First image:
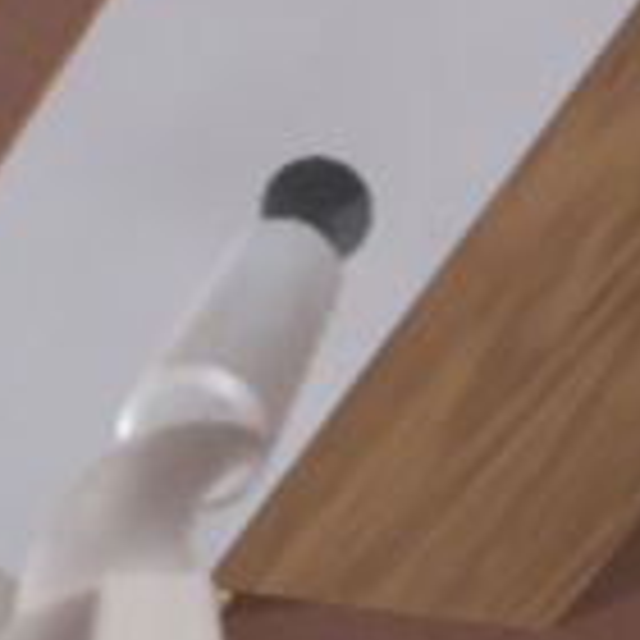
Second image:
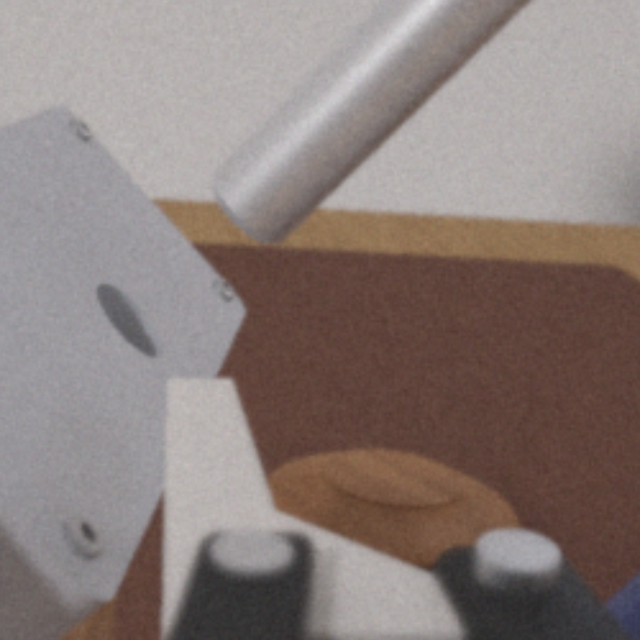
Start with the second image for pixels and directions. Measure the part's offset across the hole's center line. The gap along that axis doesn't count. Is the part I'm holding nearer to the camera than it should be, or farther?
It's nearer than it should be.

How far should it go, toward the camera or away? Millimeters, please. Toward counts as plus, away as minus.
-3 mm

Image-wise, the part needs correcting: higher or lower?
Lower

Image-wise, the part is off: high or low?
High

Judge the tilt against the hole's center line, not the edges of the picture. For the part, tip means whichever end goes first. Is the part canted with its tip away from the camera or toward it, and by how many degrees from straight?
Tip away from the camera, 3.0°

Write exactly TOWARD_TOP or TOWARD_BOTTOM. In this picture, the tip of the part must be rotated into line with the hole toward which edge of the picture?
TOWARD_TOP

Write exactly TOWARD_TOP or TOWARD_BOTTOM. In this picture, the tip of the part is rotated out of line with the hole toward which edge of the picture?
TOWARD_BOTTOM
